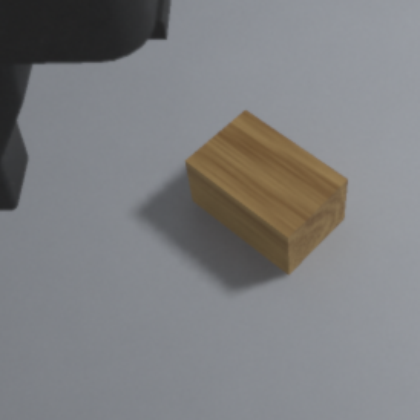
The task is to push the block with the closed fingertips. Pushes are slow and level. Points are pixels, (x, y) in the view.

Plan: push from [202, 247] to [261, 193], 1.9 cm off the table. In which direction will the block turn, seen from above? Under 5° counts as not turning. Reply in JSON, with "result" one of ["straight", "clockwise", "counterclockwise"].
{"result": "straight"}
